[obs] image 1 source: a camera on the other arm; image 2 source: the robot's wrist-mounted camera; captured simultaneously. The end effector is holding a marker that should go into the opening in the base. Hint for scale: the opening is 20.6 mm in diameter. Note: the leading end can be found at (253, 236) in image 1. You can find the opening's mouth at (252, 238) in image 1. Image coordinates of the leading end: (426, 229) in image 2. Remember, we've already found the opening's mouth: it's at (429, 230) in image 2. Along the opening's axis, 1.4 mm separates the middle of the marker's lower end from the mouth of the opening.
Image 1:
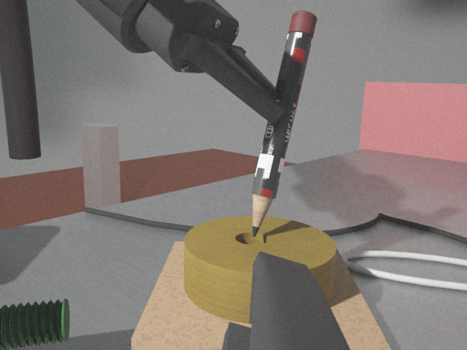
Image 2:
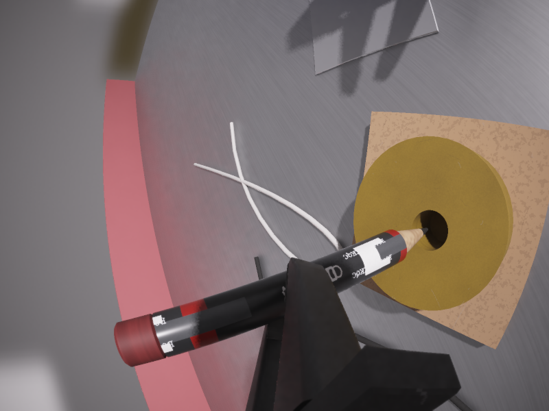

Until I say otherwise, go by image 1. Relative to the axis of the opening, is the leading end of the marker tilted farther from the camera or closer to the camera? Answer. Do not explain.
Closer
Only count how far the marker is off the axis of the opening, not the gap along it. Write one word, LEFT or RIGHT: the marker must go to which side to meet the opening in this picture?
LEFT
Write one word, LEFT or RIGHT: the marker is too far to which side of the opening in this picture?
RIGHT
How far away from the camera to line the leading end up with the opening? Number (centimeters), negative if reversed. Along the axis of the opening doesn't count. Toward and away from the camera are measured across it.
0.05
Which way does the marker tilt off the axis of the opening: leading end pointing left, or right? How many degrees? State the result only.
Left, 11°
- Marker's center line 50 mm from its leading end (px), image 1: (272, 156)
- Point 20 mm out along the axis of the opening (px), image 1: (253, 207)
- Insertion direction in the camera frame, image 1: [-0.03, 0.97, 0.22]
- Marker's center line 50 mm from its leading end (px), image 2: (352, 265)
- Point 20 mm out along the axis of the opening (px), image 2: (413, 235)
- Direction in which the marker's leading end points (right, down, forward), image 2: [0.90, -0.24, 0.37]
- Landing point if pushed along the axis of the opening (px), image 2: (427, 228)
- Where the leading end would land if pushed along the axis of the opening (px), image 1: (253, 238)
